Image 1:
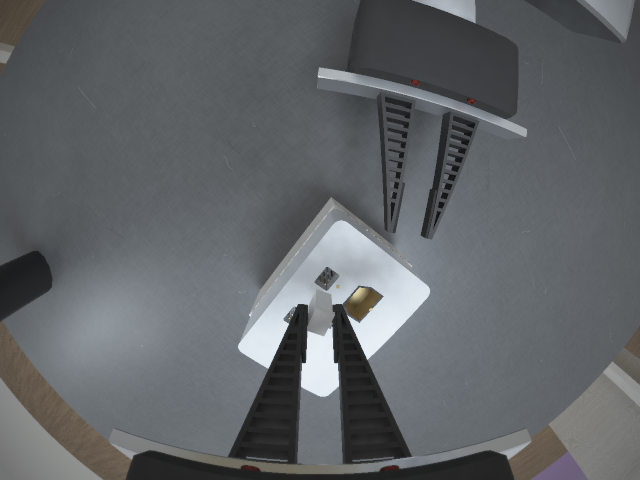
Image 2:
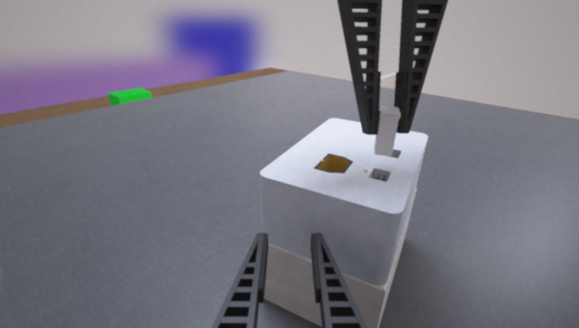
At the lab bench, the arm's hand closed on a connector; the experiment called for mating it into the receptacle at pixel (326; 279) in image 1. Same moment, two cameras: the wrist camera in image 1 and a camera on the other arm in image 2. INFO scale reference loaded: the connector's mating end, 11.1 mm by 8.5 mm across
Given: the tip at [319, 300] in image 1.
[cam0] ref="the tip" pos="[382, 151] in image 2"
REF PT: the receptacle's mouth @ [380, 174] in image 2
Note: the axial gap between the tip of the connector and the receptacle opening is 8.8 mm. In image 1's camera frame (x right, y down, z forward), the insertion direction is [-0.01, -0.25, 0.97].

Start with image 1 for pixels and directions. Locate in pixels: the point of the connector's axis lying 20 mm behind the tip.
[320, 320]
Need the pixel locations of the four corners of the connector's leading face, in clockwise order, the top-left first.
[316, 288], [331, 294], [323, 311], [308, 306]
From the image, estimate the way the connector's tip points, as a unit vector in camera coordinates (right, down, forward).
[0.00, -0.26, 0.97]
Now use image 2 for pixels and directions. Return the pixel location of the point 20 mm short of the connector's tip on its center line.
[389, 113]
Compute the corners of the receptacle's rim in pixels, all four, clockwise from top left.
[374, 167], [391, 171], [386, 182], [368, 177]
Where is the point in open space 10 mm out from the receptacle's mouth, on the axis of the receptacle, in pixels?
[383, 156]
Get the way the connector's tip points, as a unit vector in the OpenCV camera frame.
[-0.01, 0.89, 0.45]
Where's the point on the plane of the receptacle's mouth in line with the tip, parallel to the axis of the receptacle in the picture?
[380, 166]
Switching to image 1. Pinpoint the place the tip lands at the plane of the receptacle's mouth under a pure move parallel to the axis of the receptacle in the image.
[319, 293]
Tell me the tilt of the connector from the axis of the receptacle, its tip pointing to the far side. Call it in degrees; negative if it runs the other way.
0
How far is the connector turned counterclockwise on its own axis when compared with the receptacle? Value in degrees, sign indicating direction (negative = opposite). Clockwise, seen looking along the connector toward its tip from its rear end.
15
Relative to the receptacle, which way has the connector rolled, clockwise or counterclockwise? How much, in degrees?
counterclockwise, 15°
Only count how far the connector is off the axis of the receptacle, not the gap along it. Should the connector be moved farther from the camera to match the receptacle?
No
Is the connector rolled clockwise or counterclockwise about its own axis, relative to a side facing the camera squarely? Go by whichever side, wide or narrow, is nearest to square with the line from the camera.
clockwise
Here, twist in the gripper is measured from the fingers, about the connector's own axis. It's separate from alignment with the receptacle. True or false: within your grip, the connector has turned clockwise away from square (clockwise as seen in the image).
True
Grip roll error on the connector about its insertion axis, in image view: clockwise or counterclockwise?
clockwise
